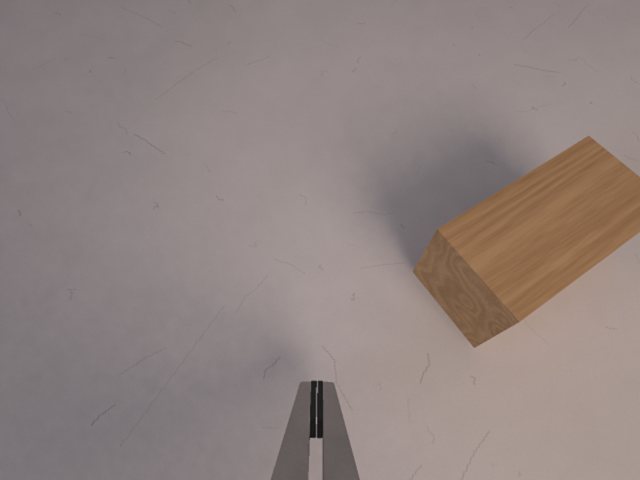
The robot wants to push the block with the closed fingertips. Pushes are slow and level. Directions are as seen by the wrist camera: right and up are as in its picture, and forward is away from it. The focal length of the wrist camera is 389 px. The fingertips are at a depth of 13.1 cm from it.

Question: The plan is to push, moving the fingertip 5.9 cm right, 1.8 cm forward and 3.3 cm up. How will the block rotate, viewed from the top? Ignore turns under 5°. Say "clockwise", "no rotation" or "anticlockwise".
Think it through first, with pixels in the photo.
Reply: The push goes from (317, 389) to (470, 285).
In the photo, it goes mostly right.
The center of mass is at (531, 241). Projected to the push's height, it's at (524, 247).
The push's line passes through the center of mass.
Pushing right, through the center of mass, slides it with almost no turn.
Answer: no rotation

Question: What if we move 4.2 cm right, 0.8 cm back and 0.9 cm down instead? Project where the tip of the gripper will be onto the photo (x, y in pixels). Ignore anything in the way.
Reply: (448, 428)
